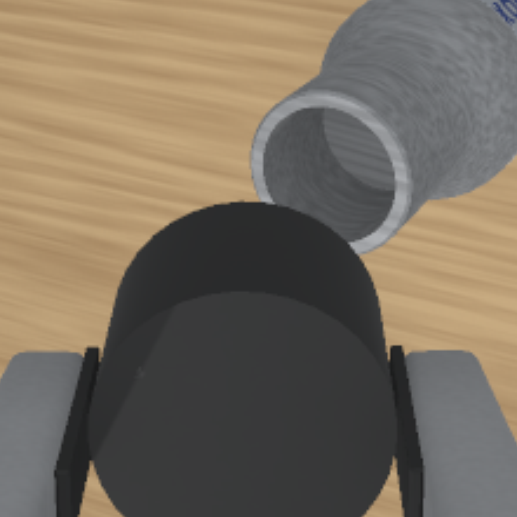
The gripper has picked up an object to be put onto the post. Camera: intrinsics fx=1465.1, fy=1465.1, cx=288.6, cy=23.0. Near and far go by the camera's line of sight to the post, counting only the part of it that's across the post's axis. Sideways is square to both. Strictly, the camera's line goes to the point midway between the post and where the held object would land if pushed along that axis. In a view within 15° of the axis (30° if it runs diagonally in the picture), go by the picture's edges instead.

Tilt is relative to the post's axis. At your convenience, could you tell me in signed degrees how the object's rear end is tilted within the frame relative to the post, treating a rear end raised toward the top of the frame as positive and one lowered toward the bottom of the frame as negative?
-17.9°

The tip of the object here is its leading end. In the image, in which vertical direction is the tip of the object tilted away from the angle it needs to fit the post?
Up

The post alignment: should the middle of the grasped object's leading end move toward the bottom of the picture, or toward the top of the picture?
up

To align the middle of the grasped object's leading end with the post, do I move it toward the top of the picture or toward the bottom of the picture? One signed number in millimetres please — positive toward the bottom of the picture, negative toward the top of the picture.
-5.4

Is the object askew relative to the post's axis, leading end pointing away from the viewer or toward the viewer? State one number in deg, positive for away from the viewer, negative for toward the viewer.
18.1

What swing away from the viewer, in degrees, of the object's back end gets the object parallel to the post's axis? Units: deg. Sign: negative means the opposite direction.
18.1

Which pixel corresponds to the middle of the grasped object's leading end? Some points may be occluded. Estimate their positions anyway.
(247, 325)

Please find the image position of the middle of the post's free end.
(327, 175)

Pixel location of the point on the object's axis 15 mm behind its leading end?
(243, 411)

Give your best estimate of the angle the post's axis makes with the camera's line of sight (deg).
31.3°

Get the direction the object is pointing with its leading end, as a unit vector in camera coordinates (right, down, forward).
[-0.01, -0.26, 0.96]

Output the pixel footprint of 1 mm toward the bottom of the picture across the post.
9.6

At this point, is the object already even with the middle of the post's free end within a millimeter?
no

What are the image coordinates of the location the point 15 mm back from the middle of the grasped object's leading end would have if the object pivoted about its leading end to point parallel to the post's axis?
(165, 404)

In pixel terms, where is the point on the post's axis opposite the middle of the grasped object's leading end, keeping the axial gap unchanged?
(219, 268)

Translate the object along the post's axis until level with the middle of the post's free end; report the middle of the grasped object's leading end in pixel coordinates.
(351, 224)
